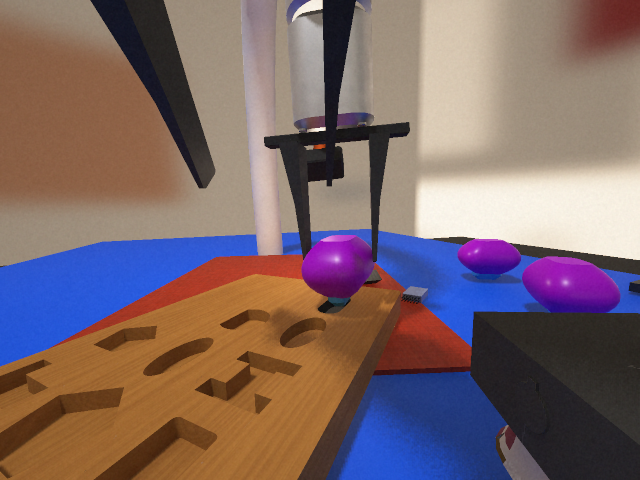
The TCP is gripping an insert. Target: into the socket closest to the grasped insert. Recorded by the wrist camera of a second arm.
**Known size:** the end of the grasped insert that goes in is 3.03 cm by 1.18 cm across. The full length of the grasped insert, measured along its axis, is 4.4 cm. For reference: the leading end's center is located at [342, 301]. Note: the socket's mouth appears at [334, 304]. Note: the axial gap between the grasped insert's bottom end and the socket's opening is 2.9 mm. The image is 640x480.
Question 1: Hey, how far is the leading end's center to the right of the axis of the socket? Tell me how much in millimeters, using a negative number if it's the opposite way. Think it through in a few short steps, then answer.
Leading end at [342, 301], socket at [334, 304]
Gap along the axis ≈ 2.9 mm
Pushed straight in, it lands at [342, 305]
Its miss has a component of 7.3 px to the right
Scale that way ≈ 1.46 px/mm
Offset = 7.3 / 1.46 = 5.0 mm
So: 5.0
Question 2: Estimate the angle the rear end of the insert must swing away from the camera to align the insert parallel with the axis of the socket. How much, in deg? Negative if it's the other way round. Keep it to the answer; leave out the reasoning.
2
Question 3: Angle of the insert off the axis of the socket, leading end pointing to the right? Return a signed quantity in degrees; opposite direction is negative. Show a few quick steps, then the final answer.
Leading end at [342, 301]
30 mm back along its center line: [340, 258]
If it were straight, that would be at [341, 258]
The difference has a component of 1.7 px to the left
At about 1.5 px/mm, that's 1.7 / 1.5 = 1.1 mm
Its rear end leans asin(1.1 / 30) = 2° that way, so its leading end points to the right
So: 2
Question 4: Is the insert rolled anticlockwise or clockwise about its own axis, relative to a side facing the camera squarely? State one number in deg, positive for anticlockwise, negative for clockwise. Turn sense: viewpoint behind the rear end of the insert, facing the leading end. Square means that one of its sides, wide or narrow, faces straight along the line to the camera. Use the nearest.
-19
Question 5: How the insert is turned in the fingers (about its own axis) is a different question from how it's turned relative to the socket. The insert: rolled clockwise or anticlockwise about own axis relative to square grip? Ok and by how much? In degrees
14 degrees clockwise
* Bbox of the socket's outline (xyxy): [317, 296, 350, 313]
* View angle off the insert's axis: 68 degrees
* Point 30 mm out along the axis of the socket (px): [334, 261]
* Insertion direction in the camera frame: [0.02, 0.99, 0.13]
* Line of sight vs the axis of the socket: 69 degrees
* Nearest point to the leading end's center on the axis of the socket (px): [334, 300]
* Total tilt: 3 degrees
